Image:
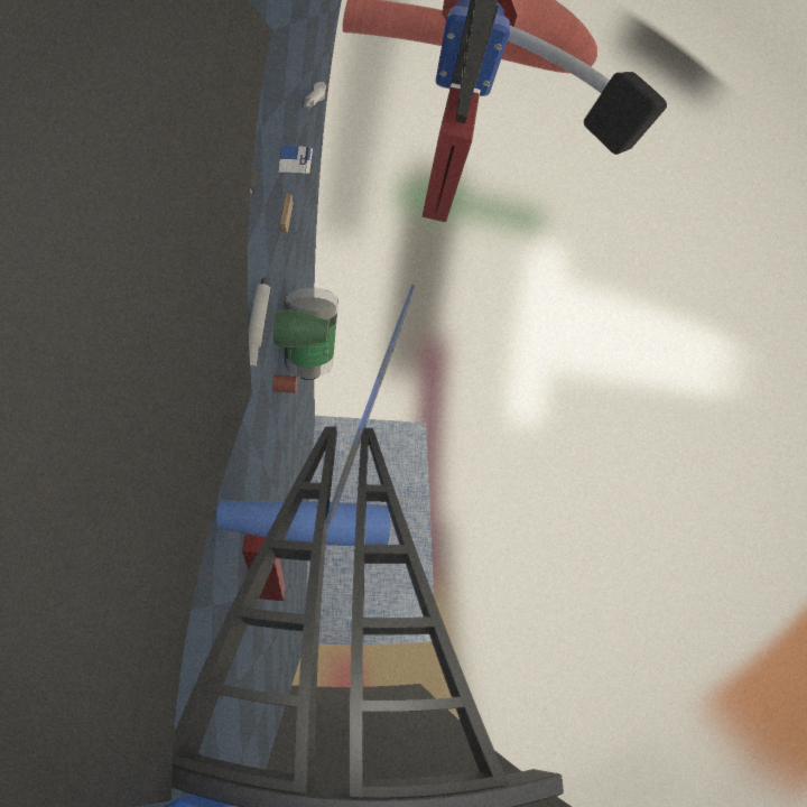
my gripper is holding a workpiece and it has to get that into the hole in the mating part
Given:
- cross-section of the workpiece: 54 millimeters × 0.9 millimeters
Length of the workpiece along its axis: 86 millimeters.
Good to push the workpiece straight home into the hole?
Not yet. Swing the workpiece's back end 9 degrees right and 4 degrees closer to the camera, pivoting on its tip. Shift the workpiece 4.2 mm right and 13.1 mm farther from the camera. Then push it straight in.

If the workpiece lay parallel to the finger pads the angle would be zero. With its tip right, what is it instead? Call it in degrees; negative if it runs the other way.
18

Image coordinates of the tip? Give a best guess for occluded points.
(407, 307)

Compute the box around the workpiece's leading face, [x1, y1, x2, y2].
[402, 284, 414, 323]

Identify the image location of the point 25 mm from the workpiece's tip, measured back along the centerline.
(383, 370)

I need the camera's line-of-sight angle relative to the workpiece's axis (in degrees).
74

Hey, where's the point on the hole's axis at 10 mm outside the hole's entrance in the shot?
(440, 199)

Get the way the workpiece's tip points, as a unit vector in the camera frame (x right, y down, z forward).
[0.34, -0.94, 0.03]

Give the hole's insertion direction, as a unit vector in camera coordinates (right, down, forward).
[0.19, -0.98, 0.09]

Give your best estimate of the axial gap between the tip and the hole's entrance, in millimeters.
72.1

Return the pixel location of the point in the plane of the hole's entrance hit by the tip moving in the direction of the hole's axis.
(438, 164)

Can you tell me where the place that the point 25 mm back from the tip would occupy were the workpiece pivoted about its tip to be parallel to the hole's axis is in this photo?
(393, 372)
